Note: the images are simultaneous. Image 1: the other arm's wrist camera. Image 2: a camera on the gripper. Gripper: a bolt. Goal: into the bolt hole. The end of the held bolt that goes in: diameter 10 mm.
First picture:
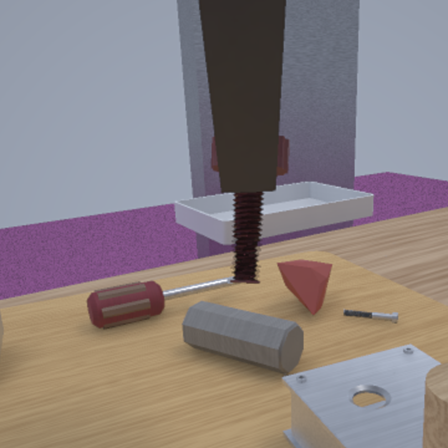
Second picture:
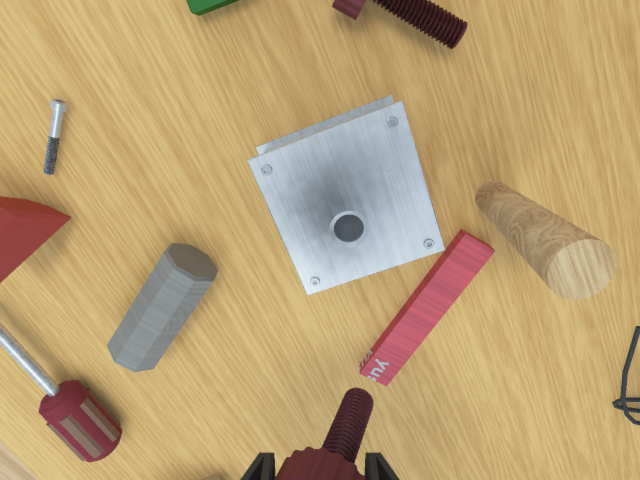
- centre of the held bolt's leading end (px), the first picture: (244, 282)
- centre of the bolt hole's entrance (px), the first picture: (369, 396)
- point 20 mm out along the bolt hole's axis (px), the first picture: (371, 345)
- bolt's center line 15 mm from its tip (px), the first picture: (247, 234)
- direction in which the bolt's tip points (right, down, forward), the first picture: [-0.04, 1.00, 0.03]
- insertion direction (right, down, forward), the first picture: [0.03, 0.94, 0.35]
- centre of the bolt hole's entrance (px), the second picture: (349, 229)
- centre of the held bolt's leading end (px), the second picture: (359, 400)
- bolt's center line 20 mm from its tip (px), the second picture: (342, 444)
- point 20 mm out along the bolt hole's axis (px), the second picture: (352, 251)
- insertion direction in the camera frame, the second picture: [0.00, -0.39, 0.92]
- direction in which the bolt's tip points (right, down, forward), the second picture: [0.32, -0.29, 0.90]
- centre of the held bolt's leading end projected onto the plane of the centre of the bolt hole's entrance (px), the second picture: (350, 321)
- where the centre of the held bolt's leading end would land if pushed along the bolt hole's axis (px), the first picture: (250, 405)

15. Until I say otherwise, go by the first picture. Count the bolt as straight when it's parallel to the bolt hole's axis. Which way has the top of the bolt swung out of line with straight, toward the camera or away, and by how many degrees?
Away from the camera, 19°

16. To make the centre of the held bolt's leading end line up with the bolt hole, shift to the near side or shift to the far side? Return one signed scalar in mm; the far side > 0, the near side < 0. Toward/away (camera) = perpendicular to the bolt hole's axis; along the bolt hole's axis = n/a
+7.0

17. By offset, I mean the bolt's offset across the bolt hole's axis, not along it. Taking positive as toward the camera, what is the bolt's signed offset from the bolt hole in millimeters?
+7.0 mm

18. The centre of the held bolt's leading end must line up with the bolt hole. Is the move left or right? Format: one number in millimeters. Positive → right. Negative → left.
+40.6

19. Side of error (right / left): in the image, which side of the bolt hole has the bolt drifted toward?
Left

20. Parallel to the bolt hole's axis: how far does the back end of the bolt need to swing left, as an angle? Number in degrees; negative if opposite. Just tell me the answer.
+3

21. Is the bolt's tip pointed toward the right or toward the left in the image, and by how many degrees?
Toward the left, 3°

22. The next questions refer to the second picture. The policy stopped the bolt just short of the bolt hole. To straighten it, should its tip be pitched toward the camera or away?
Its tip should be pitched toward the camera.
